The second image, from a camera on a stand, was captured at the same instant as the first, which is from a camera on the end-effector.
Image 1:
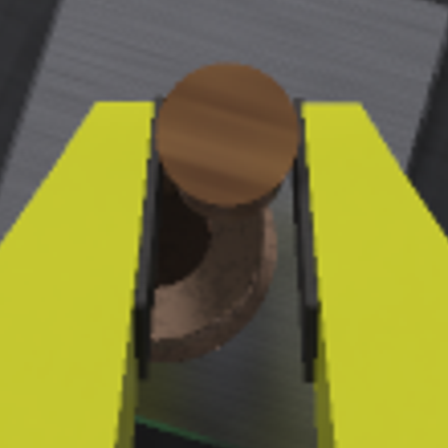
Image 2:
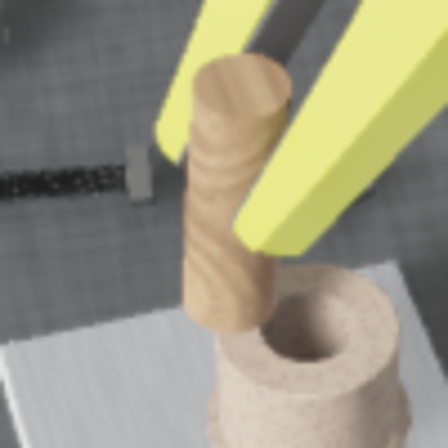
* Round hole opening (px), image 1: (152, 230)
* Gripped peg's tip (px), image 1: (228, 164)
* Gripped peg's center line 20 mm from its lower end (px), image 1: (228, 151)
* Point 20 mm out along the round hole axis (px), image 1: (145, 210)
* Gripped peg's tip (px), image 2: (230, 300)
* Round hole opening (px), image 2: (307, 327)
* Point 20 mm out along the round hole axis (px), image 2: (306, 234)
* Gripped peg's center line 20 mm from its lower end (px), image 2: (235, 202)
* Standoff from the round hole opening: 2 mm
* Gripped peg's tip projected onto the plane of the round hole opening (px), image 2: (230, 310)
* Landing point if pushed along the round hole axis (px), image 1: (228, 167)
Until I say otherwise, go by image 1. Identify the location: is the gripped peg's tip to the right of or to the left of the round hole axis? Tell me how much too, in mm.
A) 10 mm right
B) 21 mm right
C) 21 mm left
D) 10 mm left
A
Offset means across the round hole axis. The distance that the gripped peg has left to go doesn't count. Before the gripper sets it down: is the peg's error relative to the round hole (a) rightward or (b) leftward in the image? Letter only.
a
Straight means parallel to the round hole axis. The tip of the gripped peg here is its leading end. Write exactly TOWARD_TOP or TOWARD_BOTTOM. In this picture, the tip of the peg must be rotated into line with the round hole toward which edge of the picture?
TOWARD_BOTTOM
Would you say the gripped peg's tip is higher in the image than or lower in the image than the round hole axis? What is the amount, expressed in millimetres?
Higher, 8 mm
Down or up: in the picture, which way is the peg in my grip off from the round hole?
up
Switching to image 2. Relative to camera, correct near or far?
Near
